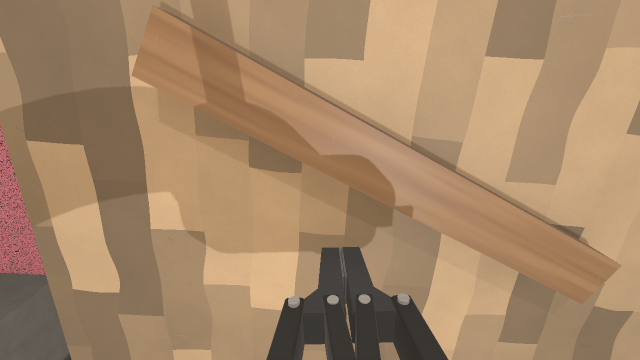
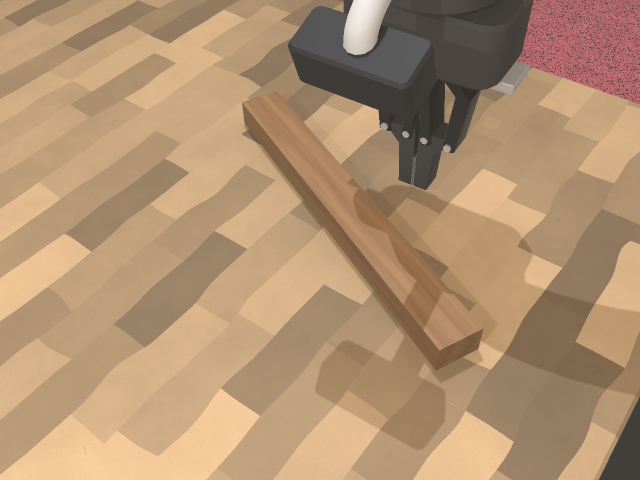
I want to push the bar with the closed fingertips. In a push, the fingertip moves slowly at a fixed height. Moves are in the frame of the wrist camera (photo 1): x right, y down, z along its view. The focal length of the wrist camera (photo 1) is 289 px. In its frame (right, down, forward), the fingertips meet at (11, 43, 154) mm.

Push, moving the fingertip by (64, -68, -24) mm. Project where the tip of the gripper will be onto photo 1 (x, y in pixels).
(485, 122)

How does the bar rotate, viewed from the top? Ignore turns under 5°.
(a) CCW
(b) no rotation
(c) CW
a
